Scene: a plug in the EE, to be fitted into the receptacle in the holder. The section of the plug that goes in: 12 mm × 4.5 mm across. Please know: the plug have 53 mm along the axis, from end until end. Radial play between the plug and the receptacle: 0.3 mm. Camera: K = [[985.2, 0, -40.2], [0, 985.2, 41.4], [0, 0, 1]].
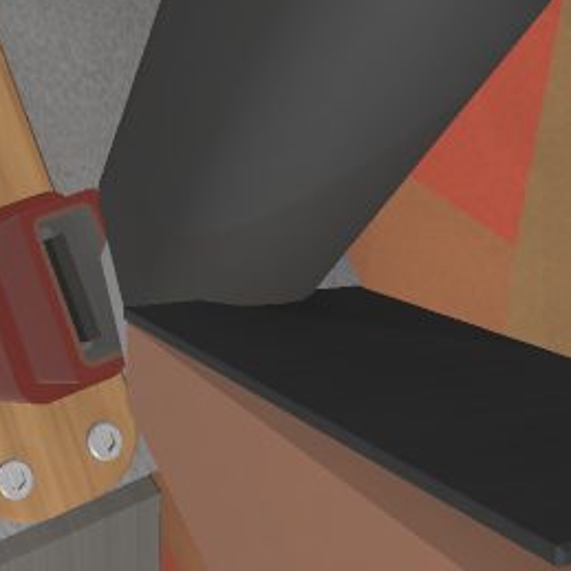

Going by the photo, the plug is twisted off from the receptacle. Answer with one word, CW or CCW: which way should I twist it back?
CCW
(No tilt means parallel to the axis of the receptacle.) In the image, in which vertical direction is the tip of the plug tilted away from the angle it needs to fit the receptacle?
Down
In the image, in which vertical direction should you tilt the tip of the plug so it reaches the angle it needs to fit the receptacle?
Up
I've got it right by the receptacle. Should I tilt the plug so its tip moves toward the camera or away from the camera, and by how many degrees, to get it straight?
Tip toward the camera, 4°
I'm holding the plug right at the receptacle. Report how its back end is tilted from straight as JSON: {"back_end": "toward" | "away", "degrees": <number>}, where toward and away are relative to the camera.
{"back_end": "toward", "degrees": 4}
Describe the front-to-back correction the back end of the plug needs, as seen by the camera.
Leaning away from the camera
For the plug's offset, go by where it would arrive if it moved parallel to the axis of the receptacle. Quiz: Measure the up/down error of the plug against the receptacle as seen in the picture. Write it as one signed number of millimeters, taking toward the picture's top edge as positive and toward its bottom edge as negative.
-4.2 mm
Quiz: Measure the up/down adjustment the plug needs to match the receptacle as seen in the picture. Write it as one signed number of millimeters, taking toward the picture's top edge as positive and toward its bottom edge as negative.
+4.2 mm
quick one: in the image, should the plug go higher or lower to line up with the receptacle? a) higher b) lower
a
